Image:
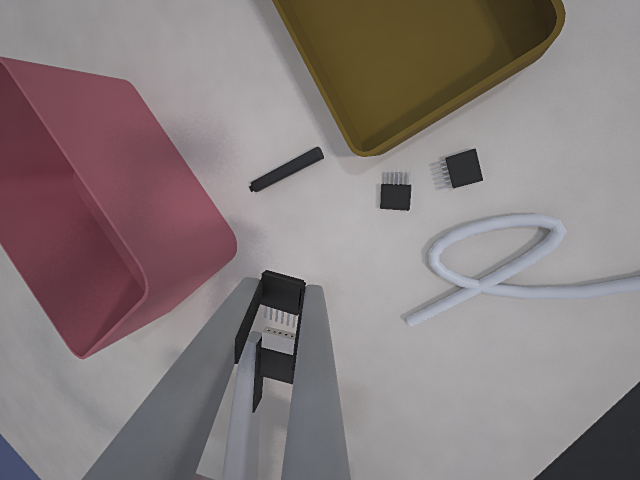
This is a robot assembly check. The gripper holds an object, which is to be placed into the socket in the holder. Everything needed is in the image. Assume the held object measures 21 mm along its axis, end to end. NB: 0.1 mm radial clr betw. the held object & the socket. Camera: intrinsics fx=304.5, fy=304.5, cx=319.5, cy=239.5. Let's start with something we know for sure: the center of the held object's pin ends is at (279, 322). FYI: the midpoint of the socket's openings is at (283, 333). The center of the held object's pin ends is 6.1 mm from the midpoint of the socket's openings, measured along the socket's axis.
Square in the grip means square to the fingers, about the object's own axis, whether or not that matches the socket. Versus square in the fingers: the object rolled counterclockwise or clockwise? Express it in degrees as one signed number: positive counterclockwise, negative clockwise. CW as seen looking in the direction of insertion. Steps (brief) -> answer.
Across its tip, its midline runs from (264, 317) to (294, 327)
Square in the fingers, that would run from (262, 320) to (295, 324)
So it's rolled about 19° clockwise
Final answer: -19
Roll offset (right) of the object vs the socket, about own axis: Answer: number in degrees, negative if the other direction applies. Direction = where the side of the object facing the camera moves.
-7
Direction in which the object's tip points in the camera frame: [-0.11, 0.93, 0.34]
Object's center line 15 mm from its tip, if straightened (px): (281, 289)
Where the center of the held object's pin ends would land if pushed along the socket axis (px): (278, 334)
